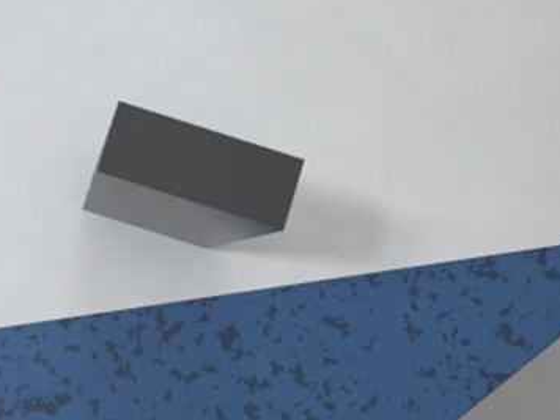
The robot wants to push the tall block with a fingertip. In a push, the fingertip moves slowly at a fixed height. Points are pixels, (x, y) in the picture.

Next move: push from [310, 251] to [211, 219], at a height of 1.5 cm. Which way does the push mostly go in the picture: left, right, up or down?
left

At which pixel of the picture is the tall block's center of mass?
[171, 189]

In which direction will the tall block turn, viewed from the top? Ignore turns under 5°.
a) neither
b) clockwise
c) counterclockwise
a
